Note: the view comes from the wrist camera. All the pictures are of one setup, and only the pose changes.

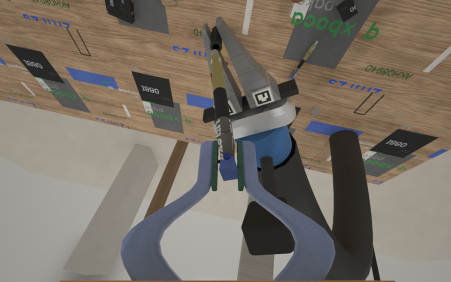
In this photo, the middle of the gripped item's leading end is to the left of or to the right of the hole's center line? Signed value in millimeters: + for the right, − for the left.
-1
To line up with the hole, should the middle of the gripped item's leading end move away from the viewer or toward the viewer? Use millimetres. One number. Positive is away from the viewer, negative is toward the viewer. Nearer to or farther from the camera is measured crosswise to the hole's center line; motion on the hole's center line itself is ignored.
3
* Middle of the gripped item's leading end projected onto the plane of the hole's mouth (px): (215, 43)

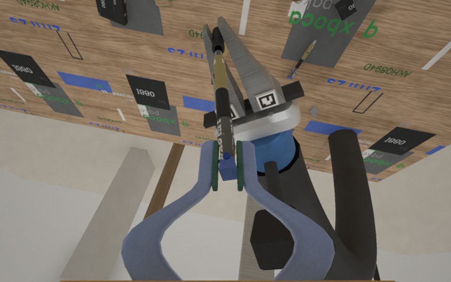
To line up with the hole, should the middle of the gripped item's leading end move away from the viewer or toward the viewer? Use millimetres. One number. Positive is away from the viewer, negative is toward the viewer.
-2
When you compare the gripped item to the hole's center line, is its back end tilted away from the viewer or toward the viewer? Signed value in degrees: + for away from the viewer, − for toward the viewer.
0
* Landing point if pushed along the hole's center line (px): (218, 51)
